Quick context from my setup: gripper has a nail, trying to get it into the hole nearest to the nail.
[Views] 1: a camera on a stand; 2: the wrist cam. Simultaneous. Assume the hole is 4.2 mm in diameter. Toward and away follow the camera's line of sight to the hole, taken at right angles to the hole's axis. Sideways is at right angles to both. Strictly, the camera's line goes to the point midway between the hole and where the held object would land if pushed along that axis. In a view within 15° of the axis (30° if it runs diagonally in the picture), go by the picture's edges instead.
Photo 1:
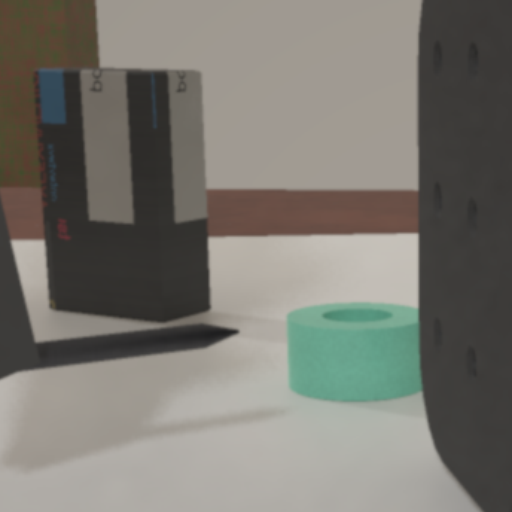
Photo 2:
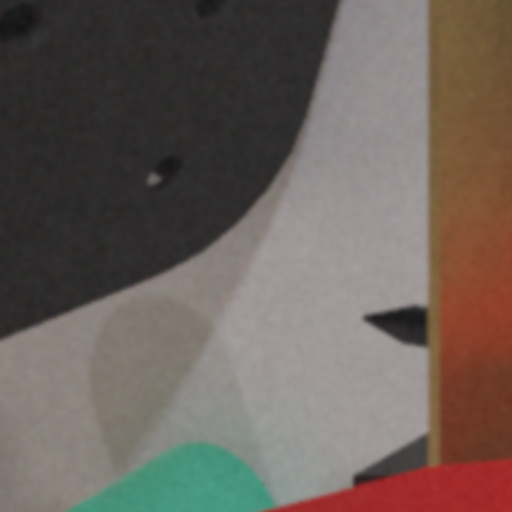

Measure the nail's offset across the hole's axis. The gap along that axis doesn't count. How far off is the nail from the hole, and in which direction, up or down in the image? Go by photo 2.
3 mm down
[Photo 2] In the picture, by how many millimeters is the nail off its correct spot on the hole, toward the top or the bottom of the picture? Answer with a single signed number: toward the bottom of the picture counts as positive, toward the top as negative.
+3 mm
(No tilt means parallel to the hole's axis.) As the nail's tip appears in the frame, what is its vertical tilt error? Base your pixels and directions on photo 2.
Tip tilted down
